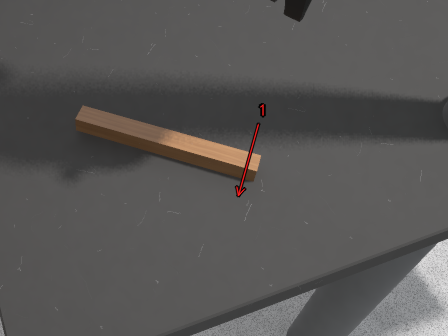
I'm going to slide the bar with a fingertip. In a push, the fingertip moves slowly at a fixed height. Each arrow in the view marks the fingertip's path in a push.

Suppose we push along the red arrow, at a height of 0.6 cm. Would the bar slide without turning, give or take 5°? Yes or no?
No
